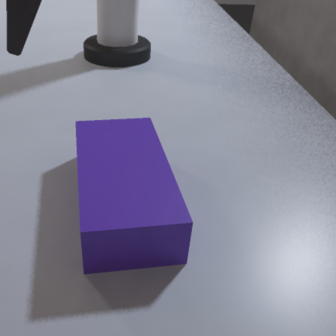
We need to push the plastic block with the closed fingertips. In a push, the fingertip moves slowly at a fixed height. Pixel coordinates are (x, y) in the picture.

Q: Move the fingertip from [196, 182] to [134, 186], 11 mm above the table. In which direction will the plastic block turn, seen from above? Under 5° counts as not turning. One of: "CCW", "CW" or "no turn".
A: no turn
